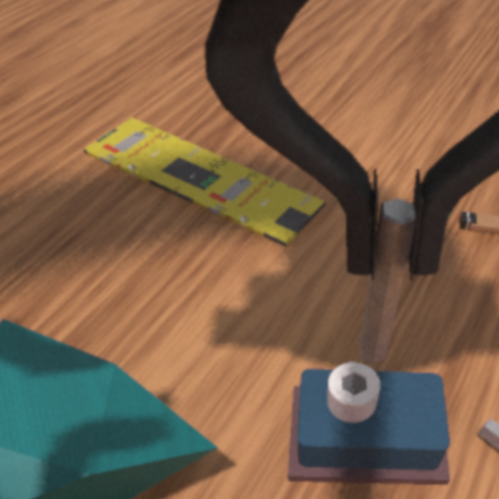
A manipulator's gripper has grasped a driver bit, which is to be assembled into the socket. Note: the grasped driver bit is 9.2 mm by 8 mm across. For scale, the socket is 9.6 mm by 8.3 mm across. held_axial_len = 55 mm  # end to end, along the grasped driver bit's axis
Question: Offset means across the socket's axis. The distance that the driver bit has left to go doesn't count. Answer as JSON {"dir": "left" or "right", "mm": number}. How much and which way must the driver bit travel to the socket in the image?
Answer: {"dir": "left", "mm": 4}
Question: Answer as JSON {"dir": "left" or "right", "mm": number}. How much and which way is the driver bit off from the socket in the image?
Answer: {"dir": "right", "mm": 4}
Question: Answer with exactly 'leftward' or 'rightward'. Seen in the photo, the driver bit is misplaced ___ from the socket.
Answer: rightward
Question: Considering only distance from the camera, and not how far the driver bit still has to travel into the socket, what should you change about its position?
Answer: Move it farther from the camera
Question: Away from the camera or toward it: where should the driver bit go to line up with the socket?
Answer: Away from it
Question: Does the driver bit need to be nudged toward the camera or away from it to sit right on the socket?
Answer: Away from it
